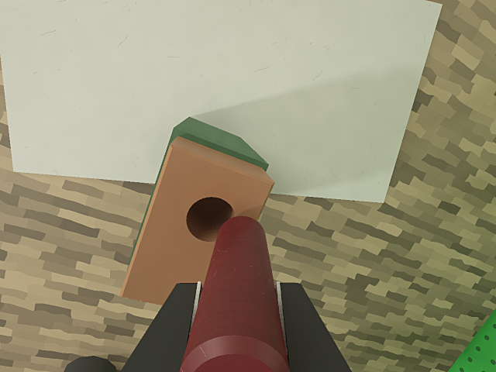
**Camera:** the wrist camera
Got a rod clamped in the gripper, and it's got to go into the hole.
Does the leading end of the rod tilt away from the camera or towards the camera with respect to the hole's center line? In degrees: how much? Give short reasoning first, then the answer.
If it were straight, the rod would be seen about 29° from end-on
It's seen about 23° from end-on
Its tail end leans 29 - 23 = 6° towards the camera, so its leading end points away from the camera
Answer: 6° away
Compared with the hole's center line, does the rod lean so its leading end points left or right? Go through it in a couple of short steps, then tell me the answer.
Leading end at (241,237)
50 mm back along its center line: (237,314)
If it were straight, that would be at (265,327)
The difference has a component of 25.7 px left
At about 3.84 px/mm, that's 25.7 / 3.84 = 6.7 mm
Its tail end leans asin(6.7 / 50) = 8° that way, so its leading end points right
Answer: Right
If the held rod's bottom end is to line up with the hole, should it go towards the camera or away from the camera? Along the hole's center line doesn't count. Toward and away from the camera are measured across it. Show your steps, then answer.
Leading end at (241,237), hole at (211,220)
Gap along the axis ≈ 3.6 mm
Pushed straight in, it lands at (240,233)
Its miss has a component of 18.5 px away from the camera
Scale that way ≈ 2.02 px/mm
Offset = 18.5 / 2.02 = 9.2 mm
Answer: Towards
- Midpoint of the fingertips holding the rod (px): (239,289)
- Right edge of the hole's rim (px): (235,215)
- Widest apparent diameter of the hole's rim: 49 px
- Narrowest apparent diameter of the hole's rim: 44 px
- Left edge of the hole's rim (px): (186,224)
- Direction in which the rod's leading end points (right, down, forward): [0.00, -0.21, 0.98]
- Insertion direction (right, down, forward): [-0.15, -0.29, 0.94]
